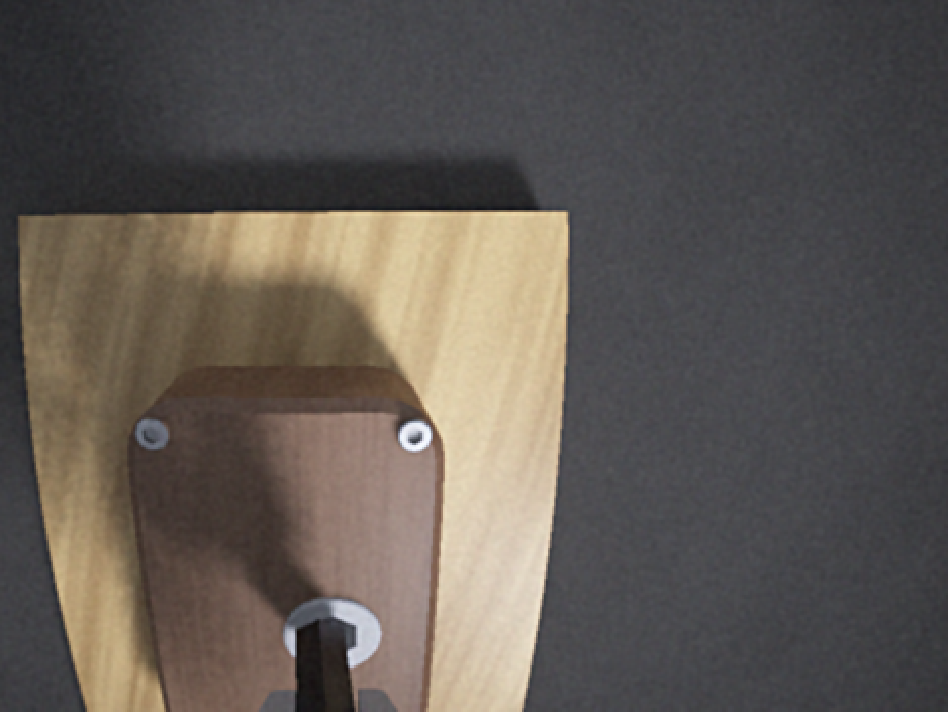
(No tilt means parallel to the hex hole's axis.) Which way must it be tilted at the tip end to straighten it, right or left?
right
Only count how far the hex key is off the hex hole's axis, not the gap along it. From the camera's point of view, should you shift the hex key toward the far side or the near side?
The far side
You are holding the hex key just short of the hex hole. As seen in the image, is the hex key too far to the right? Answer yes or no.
No
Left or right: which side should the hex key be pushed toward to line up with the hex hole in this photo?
right
